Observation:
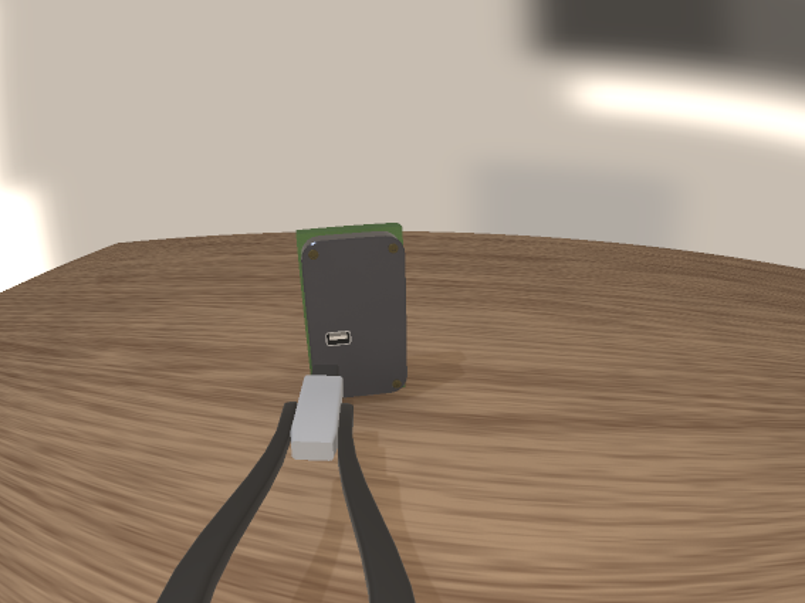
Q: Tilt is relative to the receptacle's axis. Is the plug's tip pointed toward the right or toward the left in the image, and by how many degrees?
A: Toward the right, 8°
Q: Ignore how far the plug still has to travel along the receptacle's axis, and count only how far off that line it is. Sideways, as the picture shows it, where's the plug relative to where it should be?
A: Too far left
